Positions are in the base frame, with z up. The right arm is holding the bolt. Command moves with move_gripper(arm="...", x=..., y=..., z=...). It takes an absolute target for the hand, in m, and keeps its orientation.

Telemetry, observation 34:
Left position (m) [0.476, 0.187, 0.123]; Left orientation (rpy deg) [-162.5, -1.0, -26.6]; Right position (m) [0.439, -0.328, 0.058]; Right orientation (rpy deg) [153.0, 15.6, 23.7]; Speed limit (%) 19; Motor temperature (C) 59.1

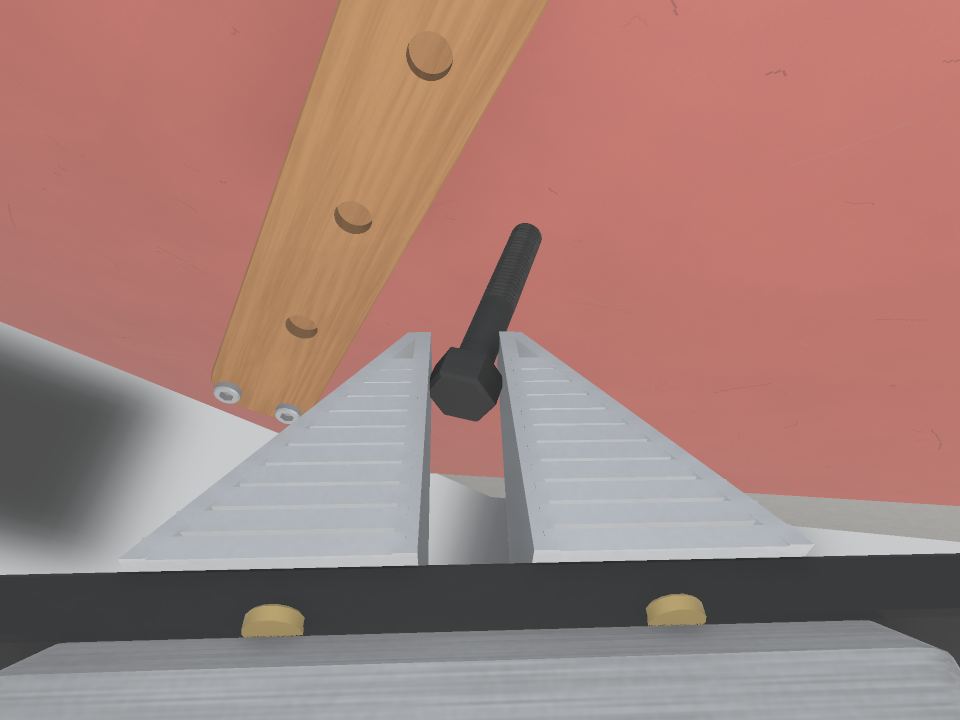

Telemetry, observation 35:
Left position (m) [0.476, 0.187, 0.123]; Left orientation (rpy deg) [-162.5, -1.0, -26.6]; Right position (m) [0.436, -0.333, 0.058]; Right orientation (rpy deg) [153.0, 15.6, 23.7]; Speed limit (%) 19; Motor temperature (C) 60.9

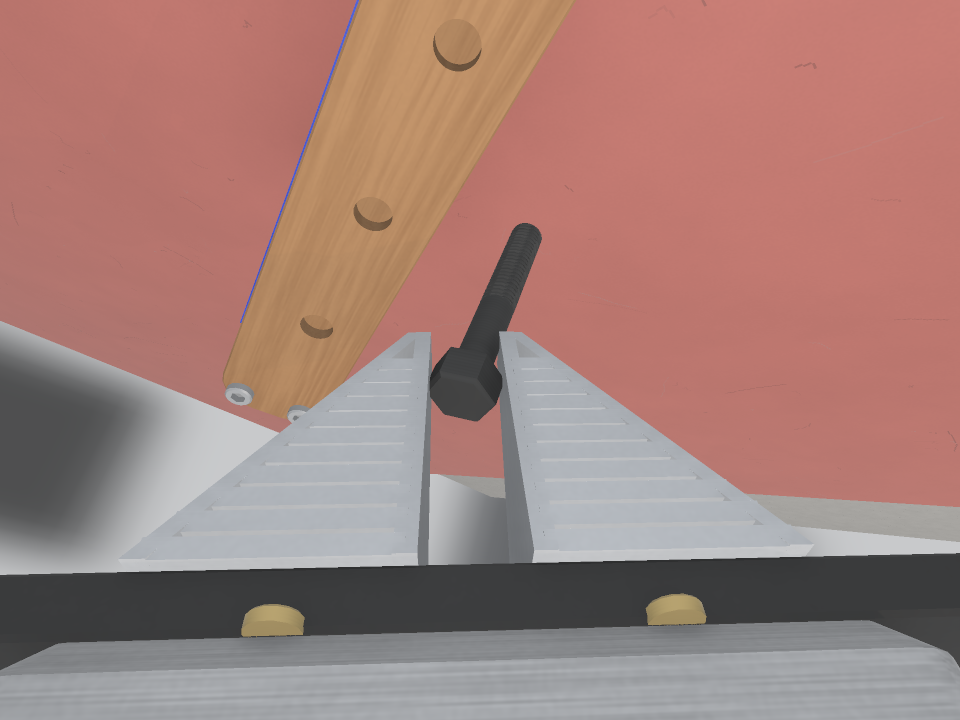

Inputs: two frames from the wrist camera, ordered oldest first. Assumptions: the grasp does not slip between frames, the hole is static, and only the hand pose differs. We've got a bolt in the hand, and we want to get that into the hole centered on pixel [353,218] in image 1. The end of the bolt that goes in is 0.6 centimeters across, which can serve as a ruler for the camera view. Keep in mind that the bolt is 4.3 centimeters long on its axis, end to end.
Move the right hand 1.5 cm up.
move_gripper(arm="right", x=0.436, y=-0.333, z=0.073)

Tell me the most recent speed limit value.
19%

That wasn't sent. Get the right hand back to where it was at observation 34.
move_gripper(arm="right", x=0.439, y=-0.328, z=0.058)
